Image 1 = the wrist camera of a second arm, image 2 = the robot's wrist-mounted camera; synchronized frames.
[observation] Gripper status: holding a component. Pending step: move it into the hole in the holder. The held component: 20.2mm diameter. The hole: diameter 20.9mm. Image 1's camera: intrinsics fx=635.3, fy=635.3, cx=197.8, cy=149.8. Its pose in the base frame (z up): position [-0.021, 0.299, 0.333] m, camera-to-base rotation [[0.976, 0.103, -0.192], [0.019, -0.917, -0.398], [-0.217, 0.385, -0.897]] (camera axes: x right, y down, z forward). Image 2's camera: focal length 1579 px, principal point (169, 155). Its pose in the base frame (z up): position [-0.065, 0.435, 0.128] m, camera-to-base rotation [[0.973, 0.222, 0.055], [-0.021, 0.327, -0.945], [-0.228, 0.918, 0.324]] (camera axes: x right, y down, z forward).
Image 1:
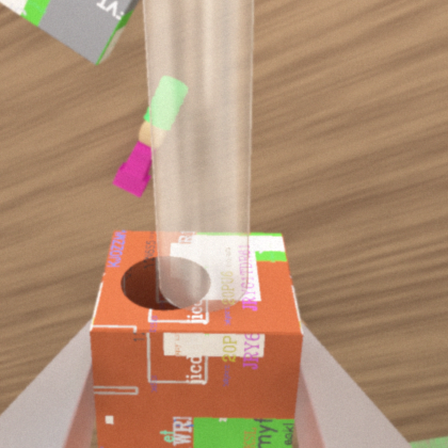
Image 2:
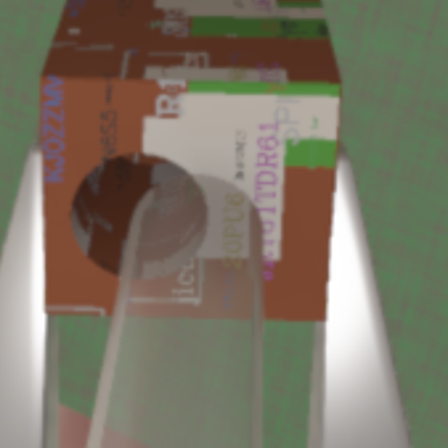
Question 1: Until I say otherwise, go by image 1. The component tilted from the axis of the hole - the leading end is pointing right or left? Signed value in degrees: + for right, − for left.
2

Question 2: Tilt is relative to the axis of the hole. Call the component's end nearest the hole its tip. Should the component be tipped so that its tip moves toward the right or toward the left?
Its tip should move toward the left.

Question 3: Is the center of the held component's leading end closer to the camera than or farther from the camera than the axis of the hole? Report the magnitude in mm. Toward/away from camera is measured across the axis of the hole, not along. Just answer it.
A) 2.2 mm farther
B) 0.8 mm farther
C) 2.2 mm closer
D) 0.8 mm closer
C

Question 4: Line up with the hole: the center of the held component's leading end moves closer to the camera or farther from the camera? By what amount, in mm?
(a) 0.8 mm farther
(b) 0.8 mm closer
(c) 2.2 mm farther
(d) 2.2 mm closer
c

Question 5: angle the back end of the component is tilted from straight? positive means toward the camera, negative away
+2°

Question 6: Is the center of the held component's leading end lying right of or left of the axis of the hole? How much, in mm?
right, 8.7 mm

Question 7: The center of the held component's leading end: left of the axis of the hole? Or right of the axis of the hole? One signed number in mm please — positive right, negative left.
8.7

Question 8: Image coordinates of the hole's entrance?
(165, 281)

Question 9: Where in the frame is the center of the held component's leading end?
(203, 285)

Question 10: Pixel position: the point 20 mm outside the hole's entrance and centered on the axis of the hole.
(165, 206)

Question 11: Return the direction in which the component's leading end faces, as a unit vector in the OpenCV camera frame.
[0.02, 0.89, 0.45]

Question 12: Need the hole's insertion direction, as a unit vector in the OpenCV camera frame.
[-0.01, 0.91, 0.42]

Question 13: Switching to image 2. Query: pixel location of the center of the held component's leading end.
(197, 232)

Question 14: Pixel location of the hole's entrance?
(139, 217)

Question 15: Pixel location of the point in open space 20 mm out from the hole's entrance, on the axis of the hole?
(133, 272)

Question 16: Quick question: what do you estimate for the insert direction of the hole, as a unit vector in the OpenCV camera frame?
[0.03, -0.35, 0.94]

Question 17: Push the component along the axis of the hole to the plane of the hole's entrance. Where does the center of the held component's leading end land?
(197, 231)

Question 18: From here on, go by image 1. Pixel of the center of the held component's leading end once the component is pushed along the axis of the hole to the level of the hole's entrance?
(203, 287)
